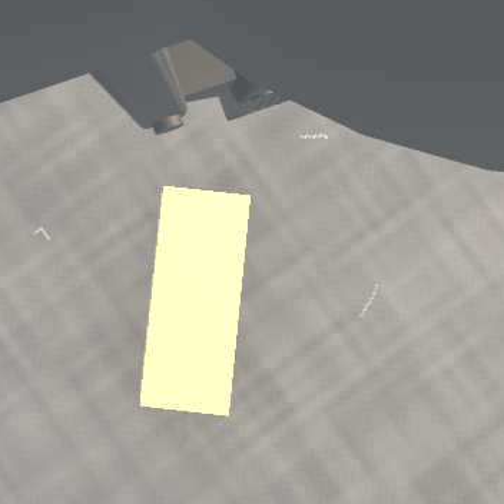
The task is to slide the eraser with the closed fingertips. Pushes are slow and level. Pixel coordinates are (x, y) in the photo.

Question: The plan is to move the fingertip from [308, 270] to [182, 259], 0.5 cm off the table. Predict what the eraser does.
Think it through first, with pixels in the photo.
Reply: In the photo, it goes mostly left.
The center of mass is at [194, 299].
The push's line passes above the center of mass.
Pushing left, above the center of mass, turns it counterclockwise.
Answer: It slides, and turns counterclockwise by about 40° (seen from above).
